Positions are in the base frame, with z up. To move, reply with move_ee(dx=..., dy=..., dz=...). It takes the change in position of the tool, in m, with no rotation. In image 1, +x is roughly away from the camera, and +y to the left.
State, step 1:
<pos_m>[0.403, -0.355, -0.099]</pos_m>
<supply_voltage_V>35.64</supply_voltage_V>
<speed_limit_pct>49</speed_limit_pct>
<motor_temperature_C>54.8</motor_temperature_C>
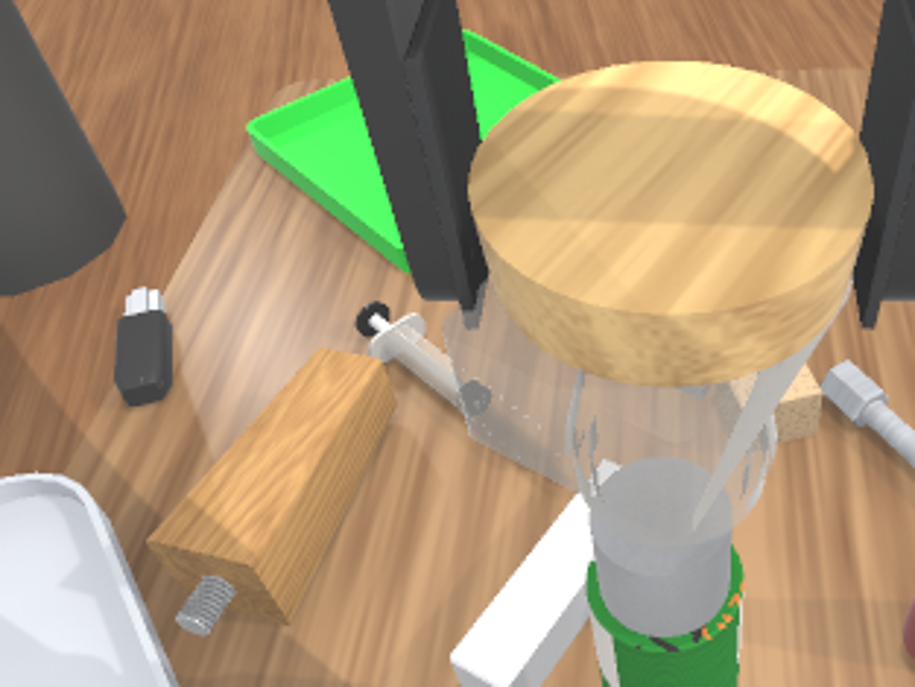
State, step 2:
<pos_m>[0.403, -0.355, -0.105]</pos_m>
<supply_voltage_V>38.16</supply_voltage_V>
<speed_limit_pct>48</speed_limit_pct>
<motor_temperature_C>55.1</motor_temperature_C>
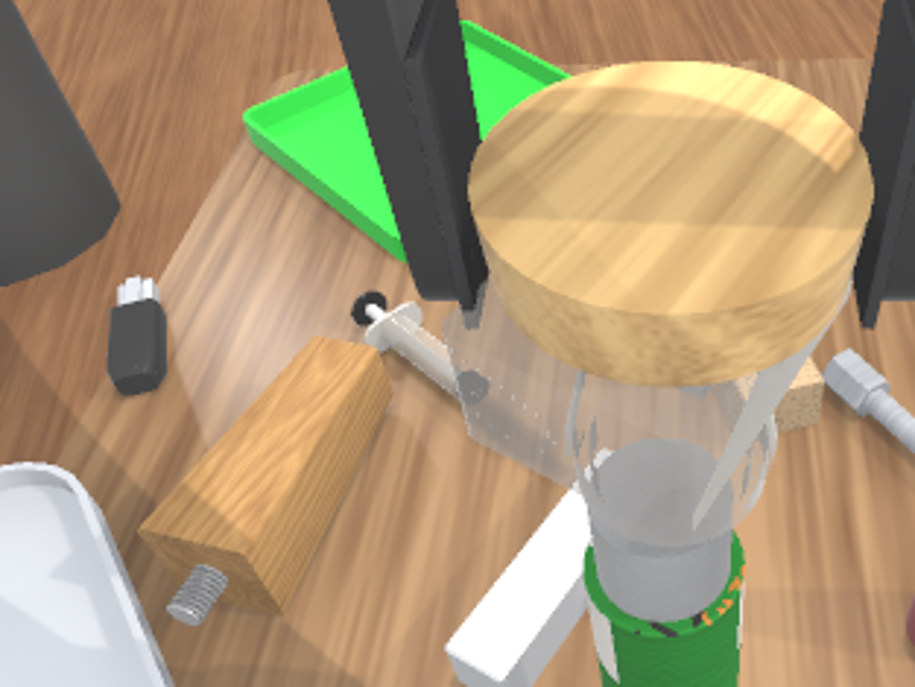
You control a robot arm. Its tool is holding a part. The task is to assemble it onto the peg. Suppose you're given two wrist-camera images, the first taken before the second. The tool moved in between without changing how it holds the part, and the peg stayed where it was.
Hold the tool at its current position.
move_ee(dx=0.000, dy=0.000, dz=0.000)
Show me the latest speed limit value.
48%
